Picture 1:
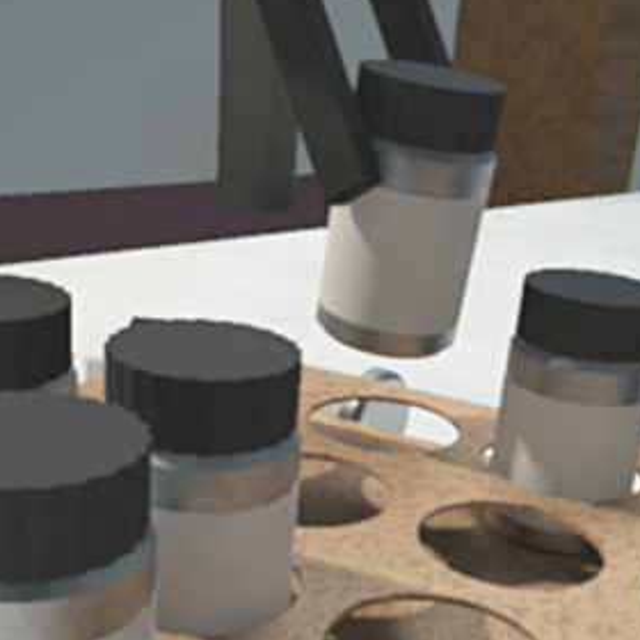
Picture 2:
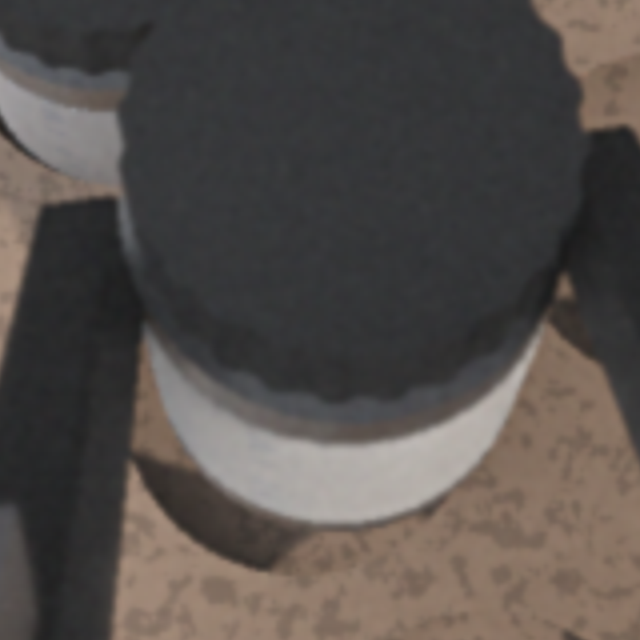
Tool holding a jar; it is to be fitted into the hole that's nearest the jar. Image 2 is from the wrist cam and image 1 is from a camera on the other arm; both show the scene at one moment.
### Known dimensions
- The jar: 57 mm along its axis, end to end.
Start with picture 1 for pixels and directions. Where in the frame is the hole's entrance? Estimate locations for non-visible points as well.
[383, 422]
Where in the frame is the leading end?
[383, 335]
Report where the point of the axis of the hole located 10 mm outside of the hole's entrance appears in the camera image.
[387, 383]
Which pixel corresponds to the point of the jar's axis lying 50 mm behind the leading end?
[426, 111]
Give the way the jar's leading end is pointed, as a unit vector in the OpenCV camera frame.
[-0.16, 0.87, 0.47]
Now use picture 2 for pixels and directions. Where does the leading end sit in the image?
[336, 356]
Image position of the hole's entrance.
[299, 392]
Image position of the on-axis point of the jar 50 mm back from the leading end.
[350, 166]
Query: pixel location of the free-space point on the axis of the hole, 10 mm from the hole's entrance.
[301, 376]
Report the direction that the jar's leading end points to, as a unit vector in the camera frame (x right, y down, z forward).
[-0.02, 0.39, 0.92]
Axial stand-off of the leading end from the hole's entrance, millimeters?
22.2 mm
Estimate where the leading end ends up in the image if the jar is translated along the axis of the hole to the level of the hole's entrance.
[329, 392]
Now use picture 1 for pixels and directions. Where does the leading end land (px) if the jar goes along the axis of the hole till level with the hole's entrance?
[374, 424]
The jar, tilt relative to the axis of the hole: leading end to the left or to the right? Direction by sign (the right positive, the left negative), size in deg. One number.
-4.5
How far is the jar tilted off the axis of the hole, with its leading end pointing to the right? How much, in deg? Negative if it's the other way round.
-4.5
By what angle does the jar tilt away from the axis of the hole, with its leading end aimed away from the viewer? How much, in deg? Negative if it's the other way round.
+3.4
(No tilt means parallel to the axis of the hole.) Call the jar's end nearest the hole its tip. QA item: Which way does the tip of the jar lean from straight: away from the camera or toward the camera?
The tip leans 3.4° away from the camera.
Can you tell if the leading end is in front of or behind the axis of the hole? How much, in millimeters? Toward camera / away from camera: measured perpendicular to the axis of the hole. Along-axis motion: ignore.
In front, 2.1 mm
